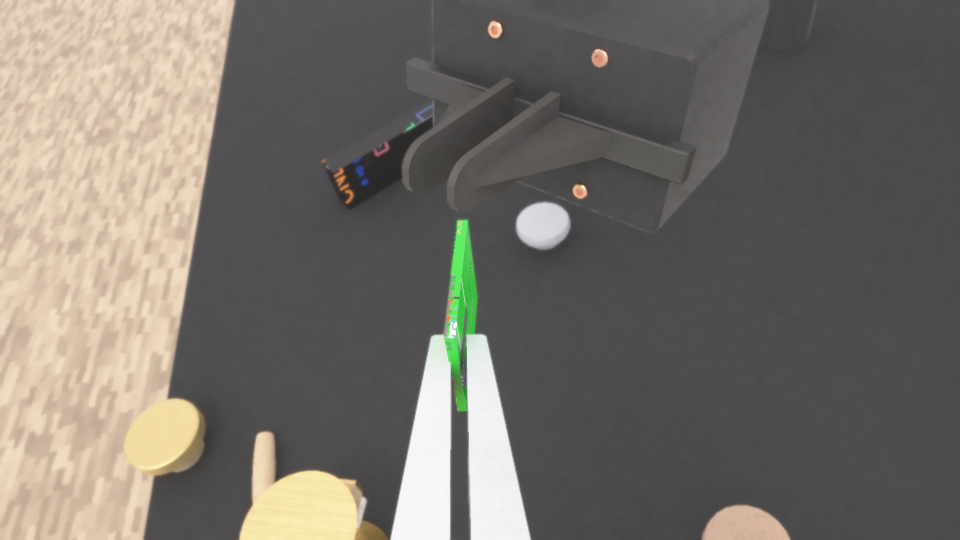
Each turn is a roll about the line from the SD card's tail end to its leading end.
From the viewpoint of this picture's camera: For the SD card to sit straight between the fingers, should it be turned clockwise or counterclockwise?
Clockwise
